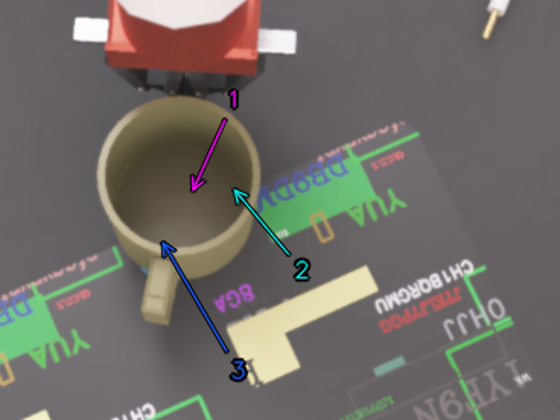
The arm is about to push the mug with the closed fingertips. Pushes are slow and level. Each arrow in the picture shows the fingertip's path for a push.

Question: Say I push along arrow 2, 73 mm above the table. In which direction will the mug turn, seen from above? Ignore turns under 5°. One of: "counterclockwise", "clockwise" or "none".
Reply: counterclockwise
